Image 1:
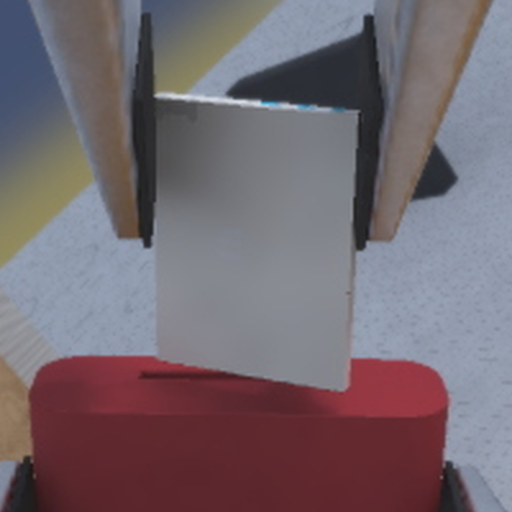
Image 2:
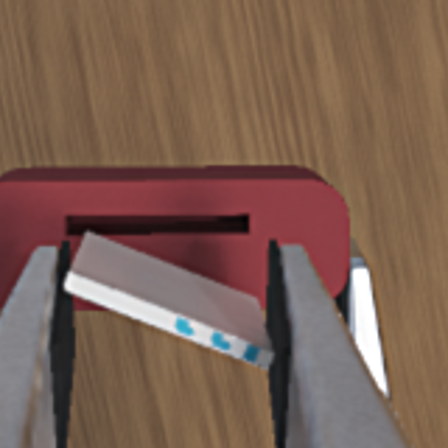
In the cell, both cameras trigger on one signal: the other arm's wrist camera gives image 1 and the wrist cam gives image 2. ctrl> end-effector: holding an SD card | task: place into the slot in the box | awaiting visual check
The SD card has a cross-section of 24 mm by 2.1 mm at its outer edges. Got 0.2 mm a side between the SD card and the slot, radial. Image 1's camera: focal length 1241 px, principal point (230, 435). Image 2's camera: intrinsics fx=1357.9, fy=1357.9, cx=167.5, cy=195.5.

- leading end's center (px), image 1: (251, 373)
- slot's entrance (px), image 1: (238, 375)
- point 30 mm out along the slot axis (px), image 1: (241, 134)
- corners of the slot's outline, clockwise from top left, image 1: (141, 370), (335, 372), (336, 380), (140, 378)
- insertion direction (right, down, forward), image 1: [-0.01, 0.90, 0.44]
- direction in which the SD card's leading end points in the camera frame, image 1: [-0.01, 0.90, 0.44]
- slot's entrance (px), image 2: (157, 225)
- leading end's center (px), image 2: (169, 271)
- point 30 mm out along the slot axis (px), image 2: (155, 261)
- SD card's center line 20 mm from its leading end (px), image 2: (169, 300)
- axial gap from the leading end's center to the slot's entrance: 3 mm
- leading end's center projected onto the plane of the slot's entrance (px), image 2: (169, 268)
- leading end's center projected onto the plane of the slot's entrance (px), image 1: (250, 394)
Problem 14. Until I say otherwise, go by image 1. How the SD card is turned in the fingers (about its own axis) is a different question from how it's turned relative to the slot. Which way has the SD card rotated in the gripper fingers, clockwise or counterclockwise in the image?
Clockwise
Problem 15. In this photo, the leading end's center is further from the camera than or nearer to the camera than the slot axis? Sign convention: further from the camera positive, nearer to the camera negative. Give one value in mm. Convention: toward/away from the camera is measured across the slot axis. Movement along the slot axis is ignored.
-6
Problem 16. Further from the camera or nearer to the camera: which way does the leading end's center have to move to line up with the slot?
further
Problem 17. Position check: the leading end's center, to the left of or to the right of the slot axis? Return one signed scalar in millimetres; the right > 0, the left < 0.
2
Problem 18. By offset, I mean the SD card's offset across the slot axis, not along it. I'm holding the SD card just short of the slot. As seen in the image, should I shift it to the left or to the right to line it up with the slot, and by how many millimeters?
To the left, 2 mm
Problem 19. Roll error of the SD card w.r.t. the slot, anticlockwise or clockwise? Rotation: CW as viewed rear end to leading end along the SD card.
clockwise
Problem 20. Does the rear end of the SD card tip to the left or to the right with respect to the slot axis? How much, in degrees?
0°
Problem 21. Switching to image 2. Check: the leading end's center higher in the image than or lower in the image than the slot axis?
lower
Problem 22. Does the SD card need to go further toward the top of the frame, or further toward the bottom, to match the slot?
Further toward the top
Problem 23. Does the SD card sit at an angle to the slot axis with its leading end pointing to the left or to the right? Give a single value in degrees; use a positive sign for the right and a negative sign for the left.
0
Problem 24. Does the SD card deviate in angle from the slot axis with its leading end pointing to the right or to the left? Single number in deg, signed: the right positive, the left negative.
0
